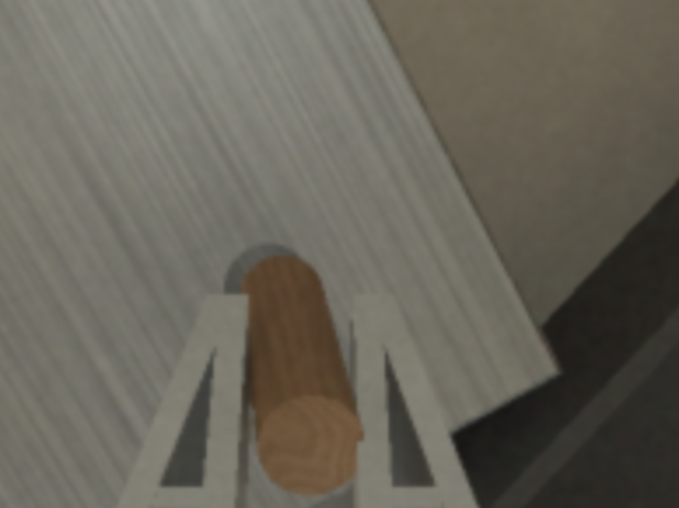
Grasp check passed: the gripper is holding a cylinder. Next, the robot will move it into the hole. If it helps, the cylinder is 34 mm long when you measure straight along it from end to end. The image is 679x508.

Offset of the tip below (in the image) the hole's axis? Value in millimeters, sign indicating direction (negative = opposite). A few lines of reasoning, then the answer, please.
Tip at [282, 295], hole at [268, 287]
Gap along the axis ≈ 15.1 mm
Pushed straight in, it lands at [268, 271]
Its miss has a component of 15.8 px up in the image
Scale that way ≈ 10.4 px/mm
Offset = 15.8 / 10.4 = 1.5 mm
Answer: -1.5
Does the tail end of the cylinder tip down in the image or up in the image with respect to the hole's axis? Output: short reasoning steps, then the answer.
Tip at [282, 295]
30 mm back along its center line: [307, 424]
If it were straight, that would be at [320, 361]
The difference has a component of 63.8 px down in the image
At about 14.14 px/mm, that's 63.8 / 14.14 = 4.5 mm
Its tail end leans asin(4.5 / 30) = 9° that way, so its tip points up in the image
Answer: Down
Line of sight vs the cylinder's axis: 18 degrees
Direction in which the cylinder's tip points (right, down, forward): [-0.08, -0.34, 0.94]
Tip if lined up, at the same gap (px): [282, 313]
